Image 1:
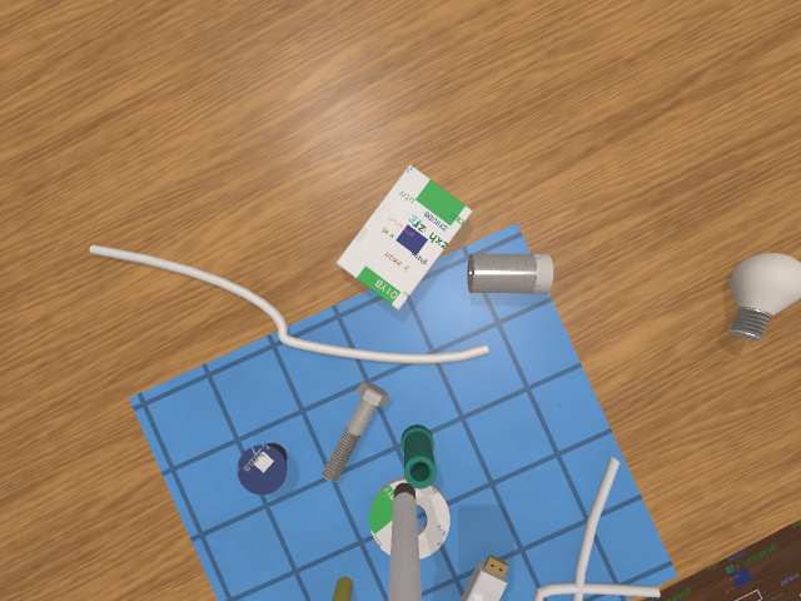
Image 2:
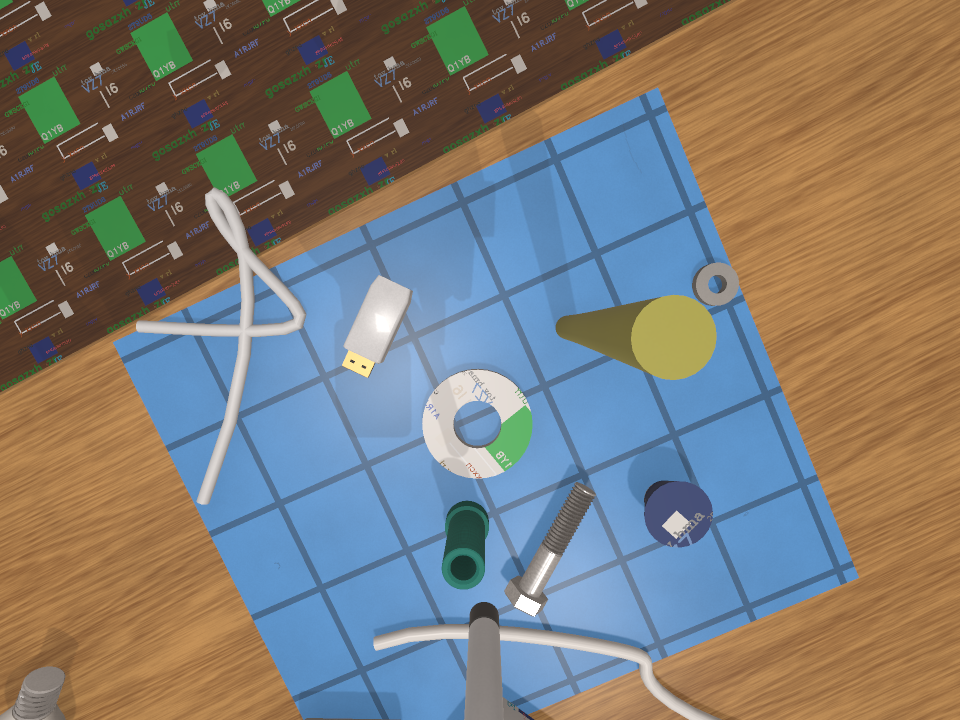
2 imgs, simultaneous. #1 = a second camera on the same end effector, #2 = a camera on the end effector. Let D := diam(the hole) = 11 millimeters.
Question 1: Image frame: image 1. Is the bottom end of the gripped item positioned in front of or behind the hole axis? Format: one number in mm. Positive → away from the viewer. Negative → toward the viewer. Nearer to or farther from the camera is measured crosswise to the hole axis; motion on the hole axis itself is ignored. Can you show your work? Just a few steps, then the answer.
Image 1: leading end at (404,492), hole at (420,472)
Image 2: leading end at (484,614), hole at (463,569)
Let g be the gap along the axis, d the offset away from image 1's camera, and s the offset to the right in image 1
s ≈ -8.6 mm
In image 1 it looks 8.0 mm out along the axis: 0.41 g + 0.91 d + 0.04 s = 8.0
In image 2 it looks 14.4 mm out along the axis: 0.45 g - 0.88 d + 0.12 s = 14.4
Solving: g = 27.8 mm, d = -3.3 mm
Answer: -3.3
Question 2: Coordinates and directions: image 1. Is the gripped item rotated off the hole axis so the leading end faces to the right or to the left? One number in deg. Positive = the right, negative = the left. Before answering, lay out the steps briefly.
Leading end at (404,492)
50 mm back along its center line: (404,562)
If it were straight, that would be at (404,562)
The difference has a component of 0.0 px to the left
At about 2.82 px/mm, that's 0.0 / 2.82 = 0.0 mm
Its rear end leans asin(0.0 / 50) = 0° that way
Answer: 0
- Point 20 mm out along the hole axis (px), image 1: (421,490)
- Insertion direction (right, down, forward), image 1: [0.01, 0.01, 1.00]
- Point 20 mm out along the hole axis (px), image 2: (461,595)
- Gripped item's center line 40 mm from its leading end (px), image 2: (484,695)
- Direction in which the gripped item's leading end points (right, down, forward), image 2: [0.01, -0.08, 1.00]
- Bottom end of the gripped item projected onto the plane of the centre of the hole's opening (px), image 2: (484,575)
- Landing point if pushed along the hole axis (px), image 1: (404,467)
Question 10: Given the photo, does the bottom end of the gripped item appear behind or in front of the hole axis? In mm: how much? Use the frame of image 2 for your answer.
Behind, 2.4 mm
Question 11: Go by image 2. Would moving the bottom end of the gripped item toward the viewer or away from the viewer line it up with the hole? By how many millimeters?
Toward, 2.4 mm
